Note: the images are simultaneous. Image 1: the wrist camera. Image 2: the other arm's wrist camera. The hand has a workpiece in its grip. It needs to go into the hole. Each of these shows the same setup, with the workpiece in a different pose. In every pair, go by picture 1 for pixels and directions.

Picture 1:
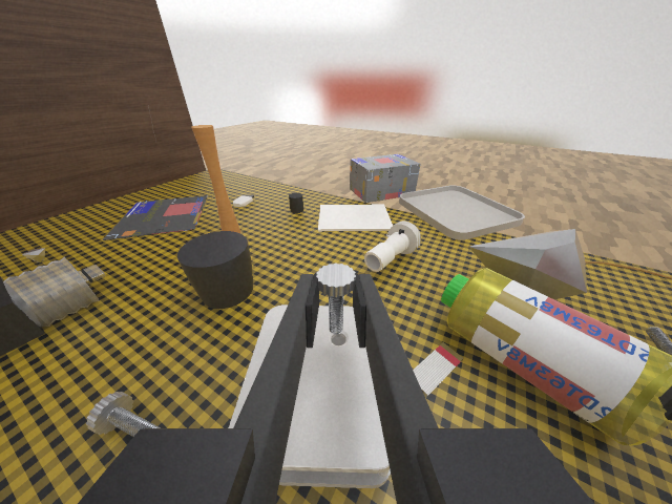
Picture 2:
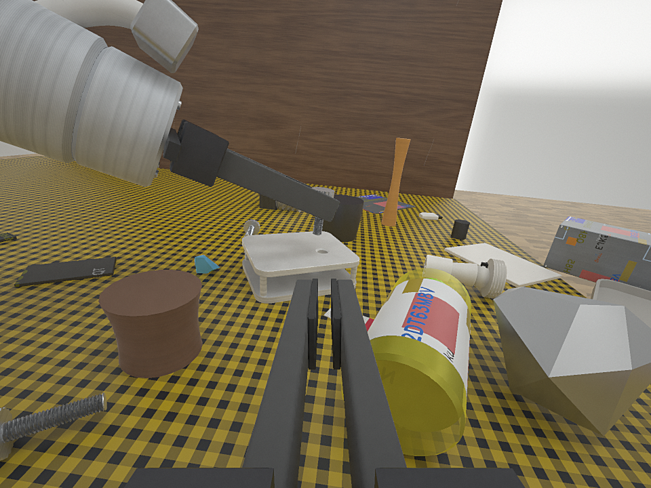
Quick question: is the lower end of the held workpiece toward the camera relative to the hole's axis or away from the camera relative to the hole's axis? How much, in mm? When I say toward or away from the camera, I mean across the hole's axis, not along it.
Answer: 6.0 mm toward

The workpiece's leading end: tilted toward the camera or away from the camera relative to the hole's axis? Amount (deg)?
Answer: 3° toward
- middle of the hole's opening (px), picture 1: [338, 337]

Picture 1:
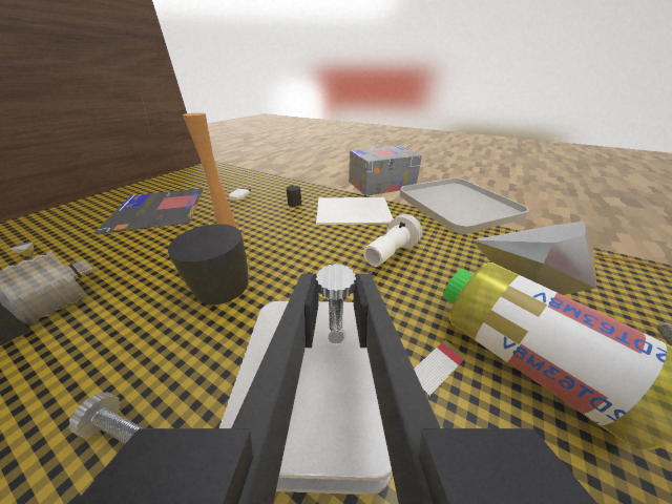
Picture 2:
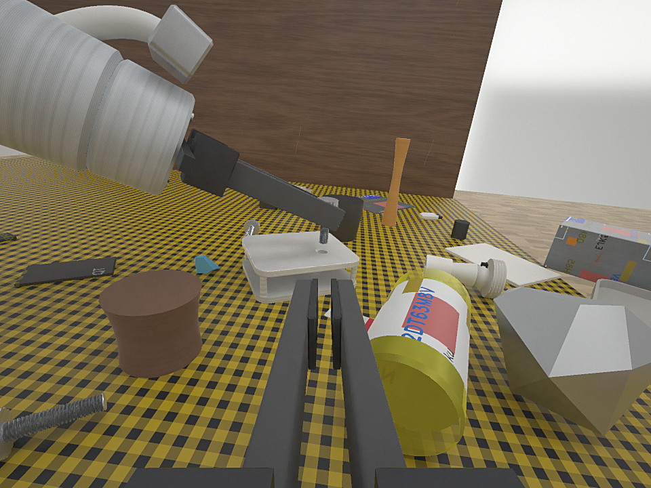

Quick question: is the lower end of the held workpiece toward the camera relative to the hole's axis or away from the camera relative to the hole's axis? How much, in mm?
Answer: 0.0 mm

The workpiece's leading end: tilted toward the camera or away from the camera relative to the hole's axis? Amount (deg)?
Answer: 0°
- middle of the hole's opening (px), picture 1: [335, 335]

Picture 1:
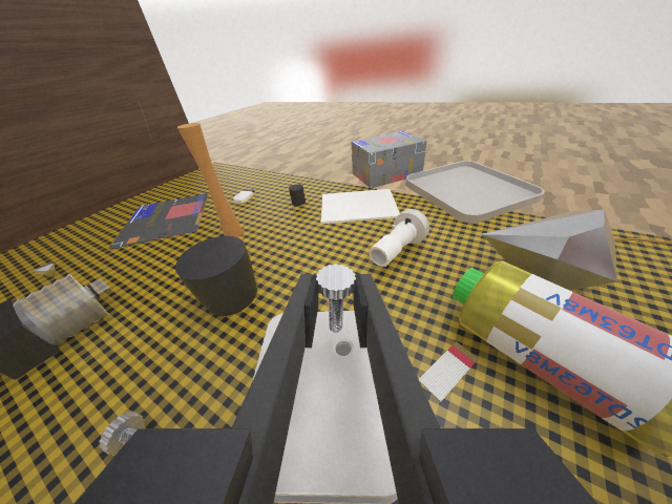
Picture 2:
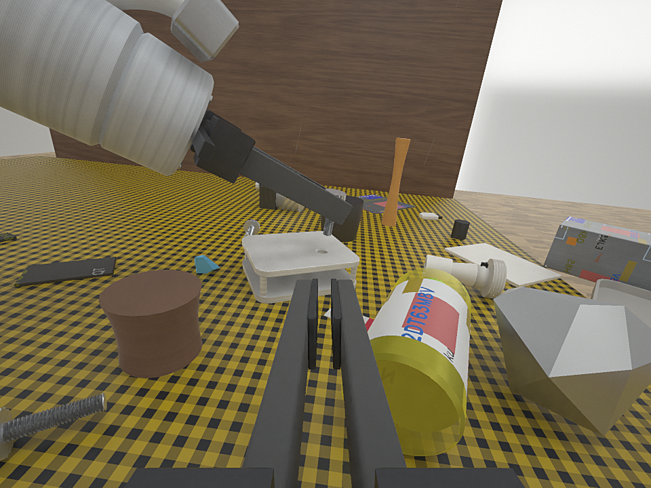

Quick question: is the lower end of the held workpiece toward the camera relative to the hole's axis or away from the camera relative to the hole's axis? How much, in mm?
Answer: 4.8 mm away

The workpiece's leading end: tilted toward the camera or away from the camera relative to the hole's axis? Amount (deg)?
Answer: 3° toward
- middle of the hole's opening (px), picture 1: [343, 347]

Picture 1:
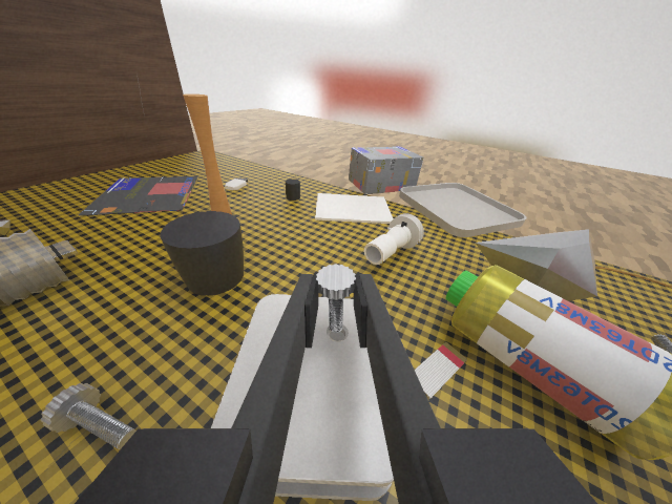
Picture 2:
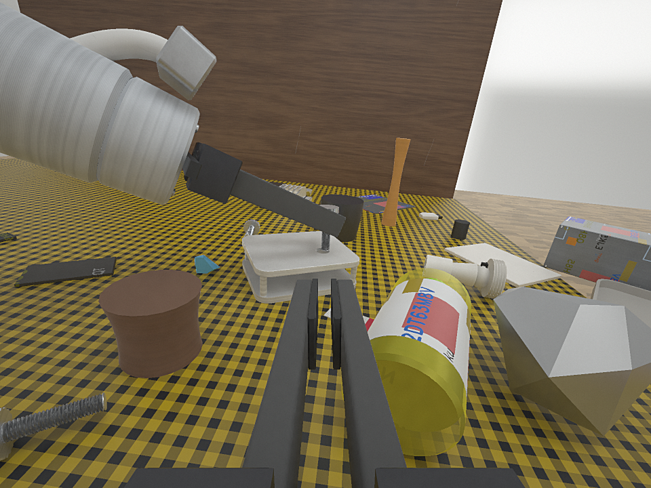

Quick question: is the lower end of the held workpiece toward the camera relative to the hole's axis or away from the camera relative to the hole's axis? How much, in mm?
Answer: 2.8 mm away

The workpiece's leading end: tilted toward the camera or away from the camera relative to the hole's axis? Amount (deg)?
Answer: 0°
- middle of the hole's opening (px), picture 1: [337, 332]

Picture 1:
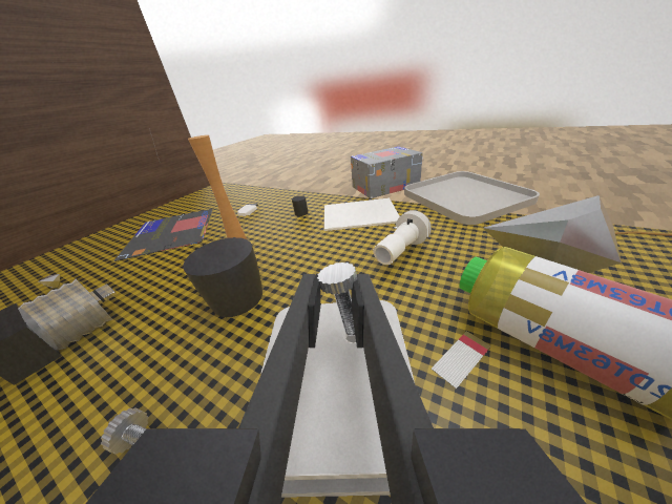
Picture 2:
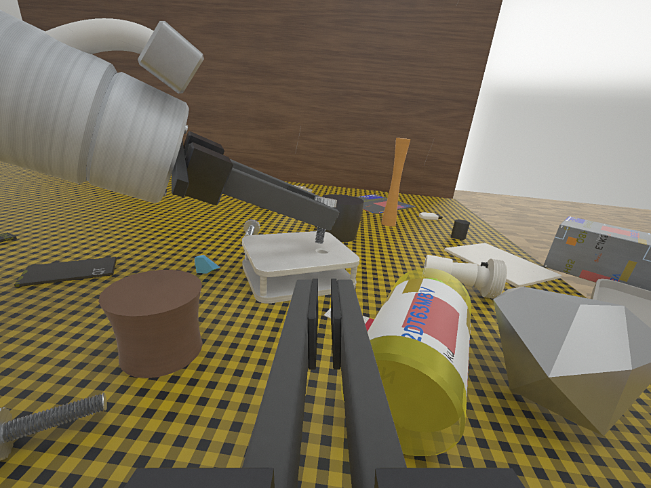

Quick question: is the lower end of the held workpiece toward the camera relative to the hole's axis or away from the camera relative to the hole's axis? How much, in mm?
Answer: 3.9 mm toward

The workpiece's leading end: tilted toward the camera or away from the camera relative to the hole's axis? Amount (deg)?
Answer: 8° toward
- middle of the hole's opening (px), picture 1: [353, 334]

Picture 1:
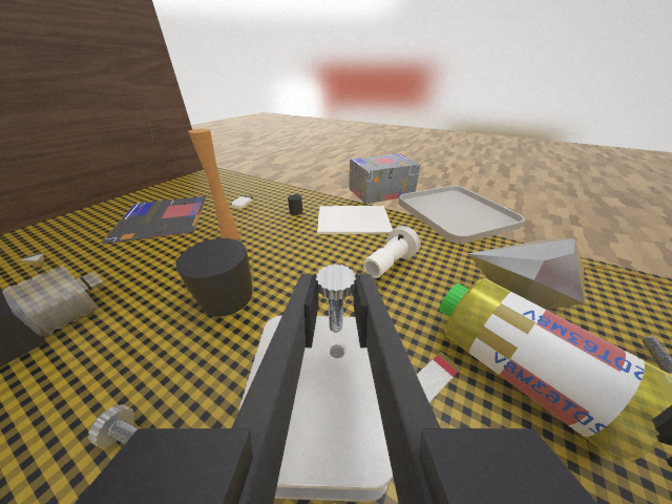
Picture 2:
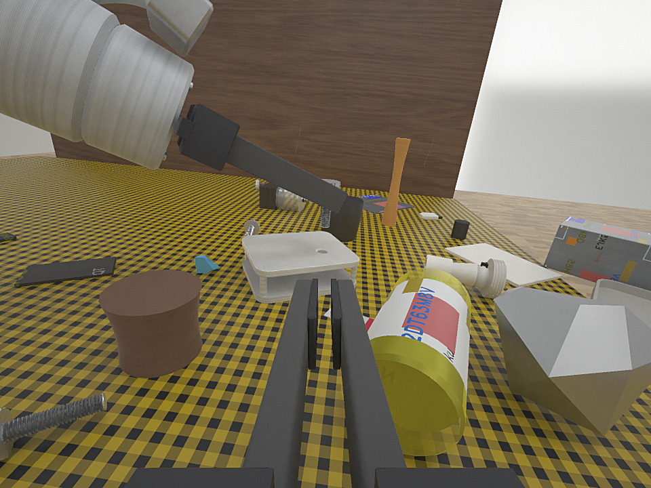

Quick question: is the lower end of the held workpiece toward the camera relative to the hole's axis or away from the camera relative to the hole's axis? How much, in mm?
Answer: 0.3 mm away

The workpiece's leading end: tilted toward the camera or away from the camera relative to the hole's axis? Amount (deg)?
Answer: 0°
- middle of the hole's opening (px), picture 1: [336, 350]
